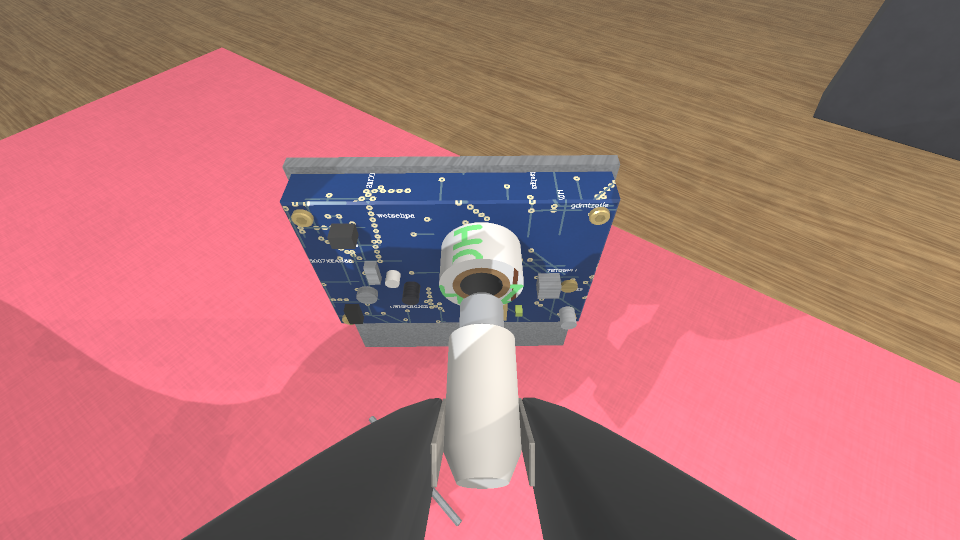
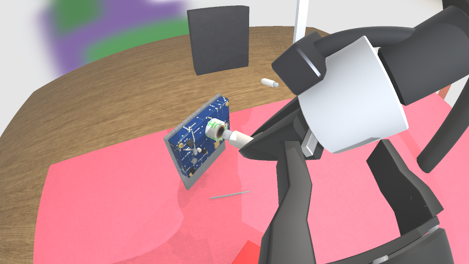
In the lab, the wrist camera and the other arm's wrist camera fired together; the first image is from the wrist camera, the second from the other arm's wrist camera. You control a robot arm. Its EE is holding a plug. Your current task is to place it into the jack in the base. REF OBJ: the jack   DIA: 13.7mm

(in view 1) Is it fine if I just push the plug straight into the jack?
Yes. It's lined up and straight, so guide it straight in.
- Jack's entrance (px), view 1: (481, 285)
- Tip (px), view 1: (481, 300)
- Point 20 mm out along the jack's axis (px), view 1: (482, 341)
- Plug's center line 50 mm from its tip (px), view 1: (482, 474)
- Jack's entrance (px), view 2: (220, 131)
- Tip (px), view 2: (224, 133)
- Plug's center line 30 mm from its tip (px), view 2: (244, 142)
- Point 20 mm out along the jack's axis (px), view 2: (233, 137)
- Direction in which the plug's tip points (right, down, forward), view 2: [-0.84, -0.37, 0.40]
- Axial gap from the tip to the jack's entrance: 6 mm
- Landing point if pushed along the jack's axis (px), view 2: (220, 131)
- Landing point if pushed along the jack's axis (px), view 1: (481, 285)
